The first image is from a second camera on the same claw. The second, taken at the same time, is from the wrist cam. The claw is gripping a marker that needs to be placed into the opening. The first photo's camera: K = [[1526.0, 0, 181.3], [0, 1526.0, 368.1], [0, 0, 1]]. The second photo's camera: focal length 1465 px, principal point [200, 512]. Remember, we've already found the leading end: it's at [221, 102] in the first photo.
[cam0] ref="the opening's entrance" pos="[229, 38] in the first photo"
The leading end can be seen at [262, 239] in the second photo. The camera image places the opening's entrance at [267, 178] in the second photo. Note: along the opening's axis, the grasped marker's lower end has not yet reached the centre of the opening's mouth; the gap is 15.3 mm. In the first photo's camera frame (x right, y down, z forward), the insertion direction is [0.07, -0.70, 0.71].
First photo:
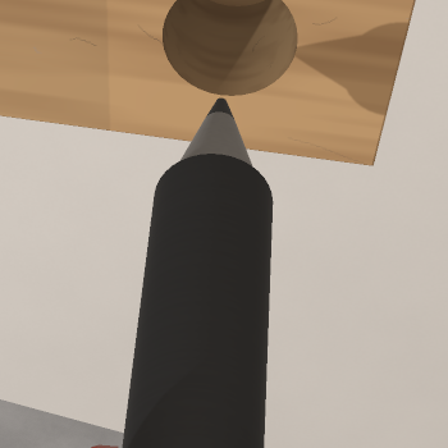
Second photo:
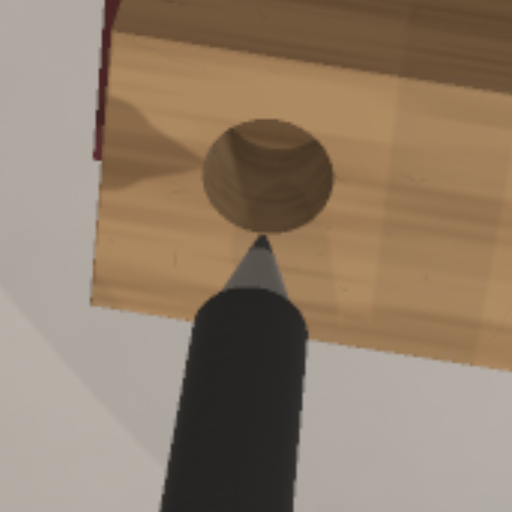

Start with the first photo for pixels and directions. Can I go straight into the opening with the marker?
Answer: Yes. It's lined up and straight, so guide it straight in.
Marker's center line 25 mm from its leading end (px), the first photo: [211, 223]
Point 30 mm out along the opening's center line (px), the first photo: [219, 171]
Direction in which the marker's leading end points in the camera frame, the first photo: [0.07, -0.70, 0.71]
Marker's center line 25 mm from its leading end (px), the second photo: [247, 354]
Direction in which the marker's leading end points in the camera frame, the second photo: [0.10, -0.70, 0.71]
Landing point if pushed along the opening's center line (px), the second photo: [270, 178]
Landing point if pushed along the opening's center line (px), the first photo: [226, 38]
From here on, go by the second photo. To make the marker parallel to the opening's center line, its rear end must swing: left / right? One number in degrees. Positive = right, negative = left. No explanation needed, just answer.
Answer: 0
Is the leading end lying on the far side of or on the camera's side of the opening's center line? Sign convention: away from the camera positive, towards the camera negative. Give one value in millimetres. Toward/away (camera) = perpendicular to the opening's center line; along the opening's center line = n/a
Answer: 0.0
